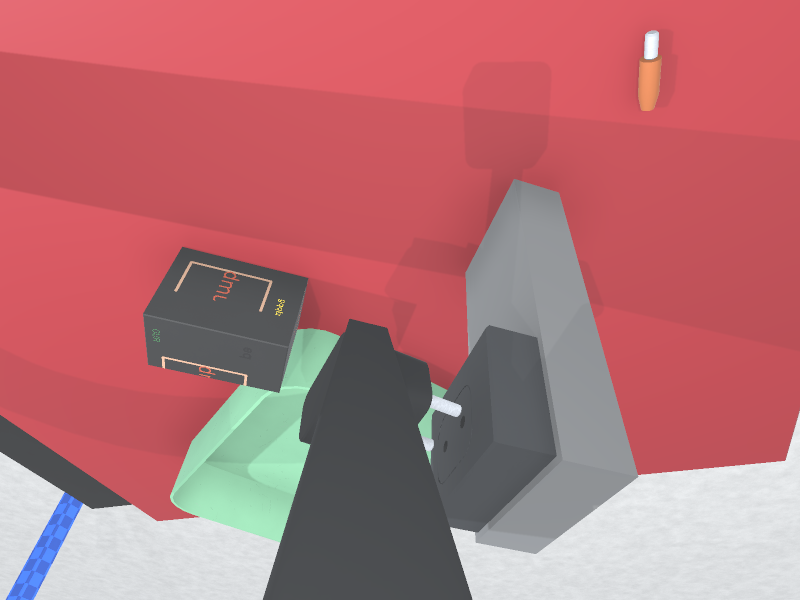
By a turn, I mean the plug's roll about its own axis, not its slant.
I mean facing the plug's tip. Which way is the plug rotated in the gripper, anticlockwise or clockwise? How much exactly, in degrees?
4 deg anticlockwise

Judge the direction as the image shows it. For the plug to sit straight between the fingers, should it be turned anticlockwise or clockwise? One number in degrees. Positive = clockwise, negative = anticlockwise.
-4

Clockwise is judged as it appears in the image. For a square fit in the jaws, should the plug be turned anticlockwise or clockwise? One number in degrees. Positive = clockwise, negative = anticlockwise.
-4
